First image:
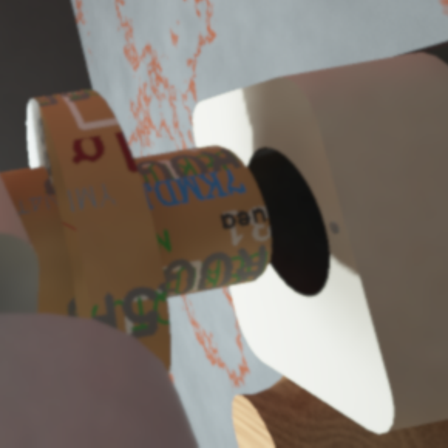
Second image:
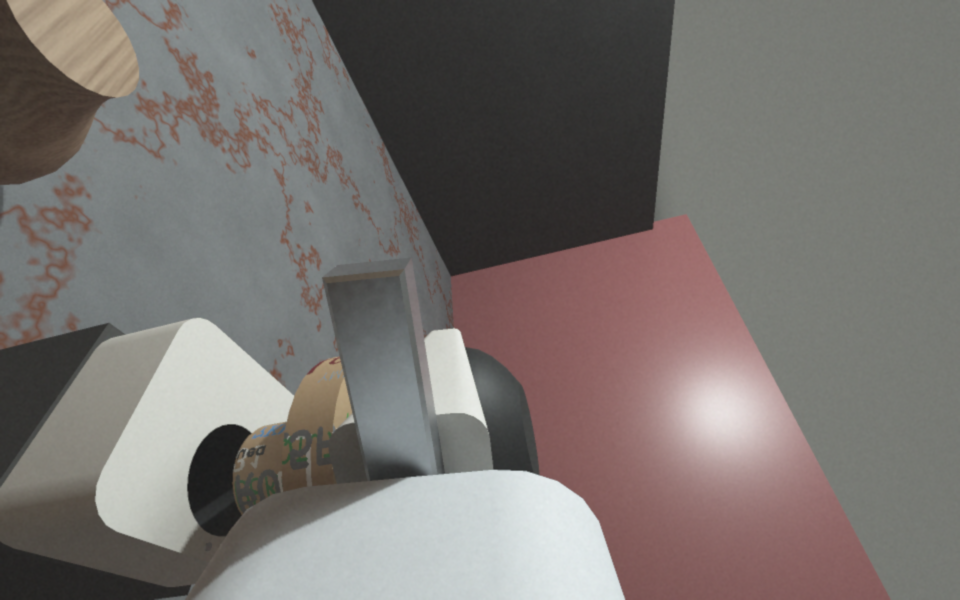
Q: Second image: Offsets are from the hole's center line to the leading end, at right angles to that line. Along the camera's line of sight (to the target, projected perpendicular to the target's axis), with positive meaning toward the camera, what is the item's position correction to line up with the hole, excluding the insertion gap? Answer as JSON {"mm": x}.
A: {"mm": 3.2}
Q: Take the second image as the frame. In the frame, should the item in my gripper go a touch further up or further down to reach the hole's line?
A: up
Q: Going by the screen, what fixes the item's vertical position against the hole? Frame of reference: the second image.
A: Bring it higher
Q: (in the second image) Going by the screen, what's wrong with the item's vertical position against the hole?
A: It's low
